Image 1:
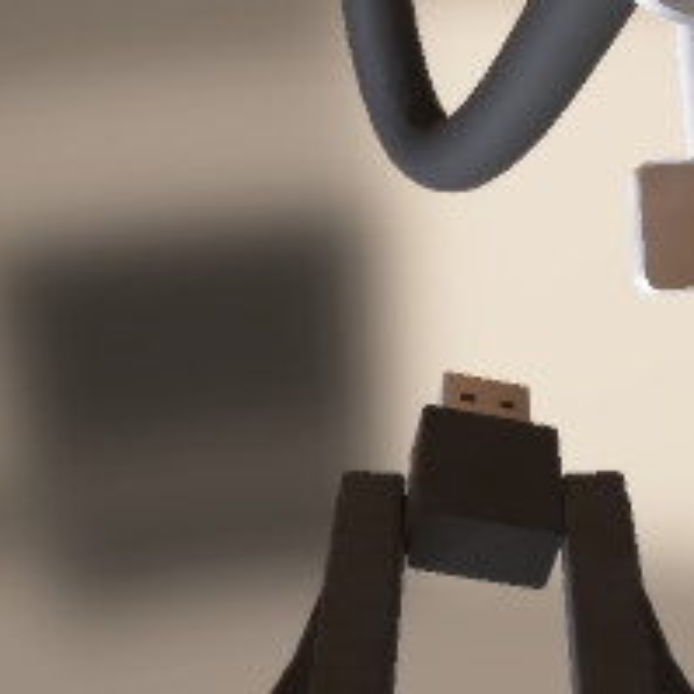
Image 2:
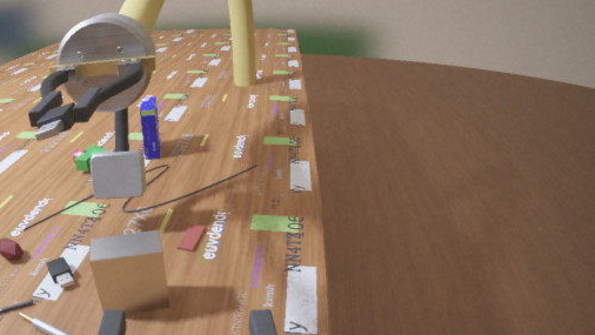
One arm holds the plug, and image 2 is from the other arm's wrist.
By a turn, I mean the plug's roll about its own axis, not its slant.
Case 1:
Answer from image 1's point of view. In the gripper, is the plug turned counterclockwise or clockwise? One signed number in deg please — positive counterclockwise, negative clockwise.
-13

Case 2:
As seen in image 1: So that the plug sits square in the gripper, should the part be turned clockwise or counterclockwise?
Counterclockwise
